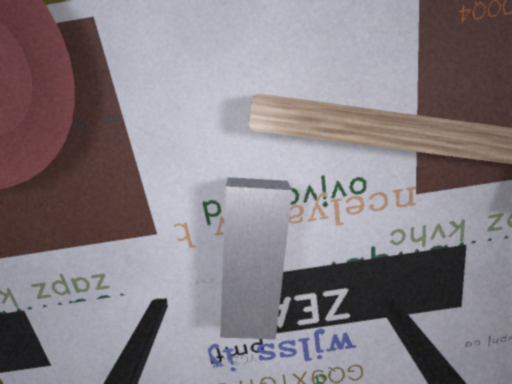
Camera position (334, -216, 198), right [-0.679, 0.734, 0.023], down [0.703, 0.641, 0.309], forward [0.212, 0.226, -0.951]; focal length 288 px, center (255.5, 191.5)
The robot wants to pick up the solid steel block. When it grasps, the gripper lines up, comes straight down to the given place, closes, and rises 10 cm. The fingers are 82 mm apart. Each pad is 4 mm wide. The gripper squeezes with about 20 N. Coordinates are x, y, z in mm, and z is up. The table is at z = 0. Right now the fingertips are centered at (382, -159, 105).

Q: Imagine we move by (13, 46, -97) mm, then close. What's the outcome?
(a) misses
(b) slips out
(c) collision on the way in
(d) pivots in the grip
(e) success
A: c

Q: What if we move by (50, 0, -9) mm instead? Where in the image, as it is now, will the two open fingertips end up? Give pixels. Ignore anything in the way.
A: (104, 357) and (285, 355)

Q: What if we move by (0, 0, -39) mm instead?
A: (188, 249) and (347, 249)

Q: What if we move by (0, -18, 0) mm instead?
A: (127, 274) and (347, 273)
